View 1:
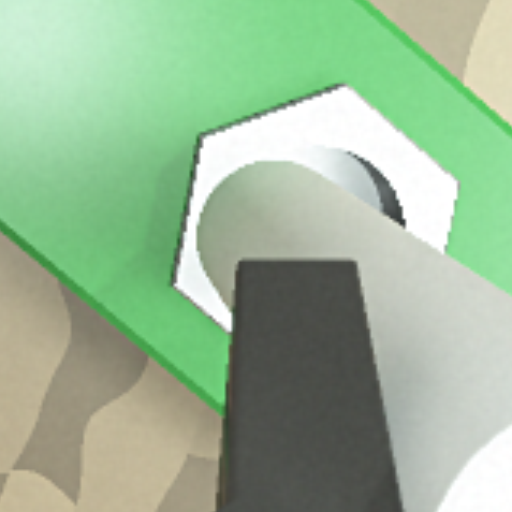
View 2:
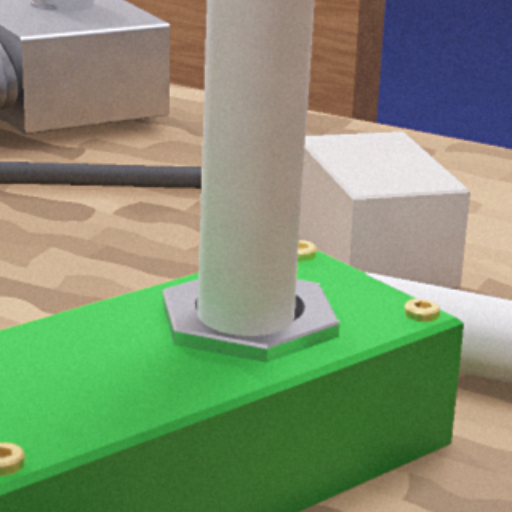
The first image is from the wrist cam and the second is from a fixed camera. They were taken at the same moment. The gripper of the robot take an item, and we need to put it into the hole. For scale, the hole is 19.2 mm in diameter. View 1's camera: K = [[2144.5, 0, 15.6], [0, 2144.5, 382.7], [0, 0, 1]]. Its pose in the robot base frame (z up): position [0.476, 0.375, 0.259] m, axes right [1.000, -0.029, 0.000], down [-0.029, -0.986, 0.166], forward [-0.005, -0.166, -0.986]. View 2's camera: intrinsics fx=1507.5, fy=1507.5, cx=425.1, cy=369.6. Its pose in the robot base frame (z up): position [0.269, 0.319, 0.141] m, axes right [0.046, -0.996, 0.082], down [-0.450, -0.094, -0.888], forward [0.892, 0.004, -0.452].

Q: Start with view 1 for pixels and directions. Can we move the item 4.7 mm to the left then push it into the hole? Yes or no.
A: No. That move goes the wrong way. Shift the item 4.7 mm to the right. Then slide it straight in.
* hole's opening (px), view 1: (316, 235)
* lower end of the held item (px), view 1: (273, 236)
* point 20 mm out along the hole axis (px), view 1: (344, 255)
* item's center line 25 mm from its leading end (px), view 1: (302, 266)
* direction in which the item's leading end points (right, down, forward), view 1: [0.01, -0.18, 0.98]
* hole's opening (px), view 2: (250, 304)
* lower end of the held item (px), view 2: (246, 314)
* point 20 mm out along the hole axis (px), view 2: (253, 197)
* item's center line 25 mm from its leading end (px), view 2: (252, 177)
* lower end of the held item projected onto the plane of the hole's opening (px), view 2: (246, 315)
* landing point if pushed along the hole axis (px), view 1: (272, 236)

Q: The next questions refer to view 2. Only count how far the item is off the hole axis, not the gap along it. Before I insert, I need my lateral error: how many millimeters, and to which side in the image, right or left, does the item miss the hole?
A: 0.7 mm, left

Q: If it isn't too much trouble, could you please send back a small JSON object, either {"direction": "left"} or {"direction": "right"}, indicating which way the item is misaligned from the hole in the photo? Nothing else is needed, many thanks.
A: {"direction": "left"}
